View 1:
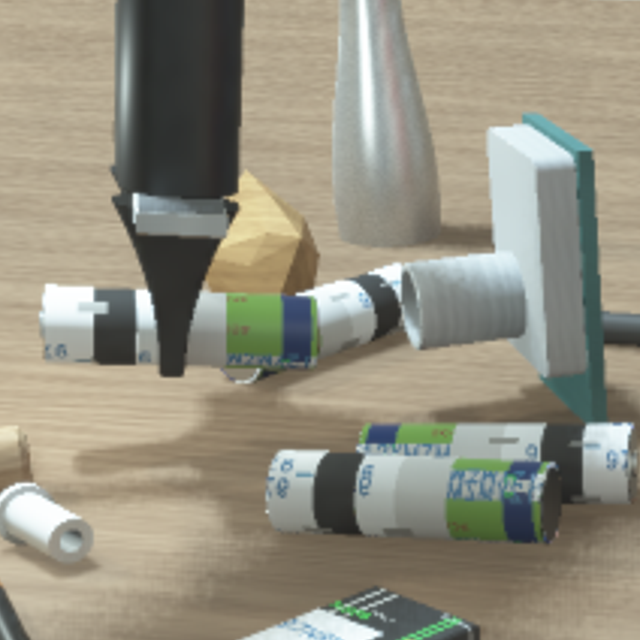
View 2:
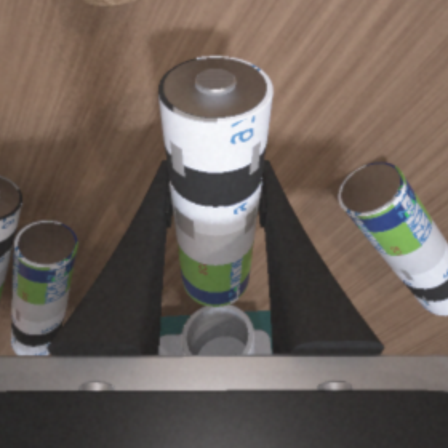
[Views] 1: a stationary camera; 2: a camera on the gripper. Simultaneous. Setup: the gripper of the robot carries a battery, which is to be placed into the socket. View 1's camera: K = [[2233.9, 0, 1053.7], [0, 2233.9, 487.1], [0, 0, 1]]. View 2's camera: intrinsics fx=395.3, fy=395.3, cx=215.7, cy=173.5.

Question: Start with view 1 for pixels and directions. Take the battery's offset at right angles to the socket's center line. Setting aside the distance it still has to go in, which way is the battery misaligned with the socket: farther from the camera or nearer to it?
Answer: Farther
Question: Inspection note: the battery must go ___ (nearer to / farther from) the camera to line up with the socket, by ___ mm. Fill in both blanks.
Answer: Nearer to, 4 mm
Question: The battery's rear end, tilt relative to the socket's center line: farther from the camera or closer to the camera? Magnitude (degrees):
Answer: farther, 4°
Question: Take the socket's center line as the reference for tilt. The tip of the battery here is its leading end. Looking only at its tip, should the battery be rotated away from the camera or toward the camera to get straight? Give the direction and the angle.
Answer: Away from the camera, 4°
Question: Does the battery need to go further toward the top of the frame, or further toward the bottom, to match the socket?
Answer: Further toward the top
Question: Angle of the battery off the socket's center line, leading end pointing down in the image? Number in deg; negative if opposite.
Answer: 9
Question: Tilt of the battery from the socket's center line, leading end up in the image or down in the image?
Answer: down
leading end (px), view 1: (315, 333)
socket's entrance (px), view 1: (410, 306)
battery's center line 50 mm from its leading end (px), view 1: (124, 326)
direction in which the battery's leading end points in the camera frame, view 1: [0.92, 0.01, 0.40]
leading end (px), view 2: (215, 275)
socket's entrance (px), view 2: (217, 335)
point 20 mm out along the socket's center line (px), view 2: (209, 302)
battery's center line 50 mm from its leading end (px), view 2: (215, 162)
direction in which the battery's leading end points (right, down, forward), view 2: [0.00, 0.68, 0.73]
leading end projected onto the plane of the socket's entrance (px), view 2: (224, 320)
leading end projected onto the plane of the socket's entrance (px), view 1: (409, 321)
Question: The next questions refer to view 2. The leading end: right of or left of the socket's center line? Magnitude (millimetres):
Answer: right, 4 mm
